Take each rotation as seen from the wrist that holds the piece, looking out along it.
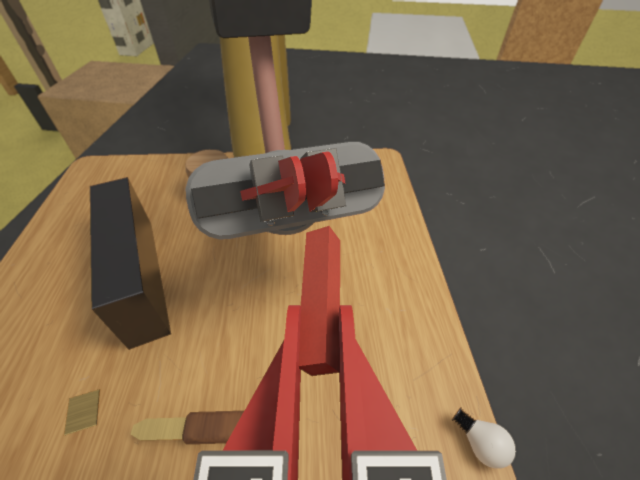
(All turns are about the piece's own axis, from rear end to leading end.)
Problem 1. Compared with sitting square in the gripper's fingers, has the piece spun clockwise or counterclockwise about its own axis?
Counterclockwise
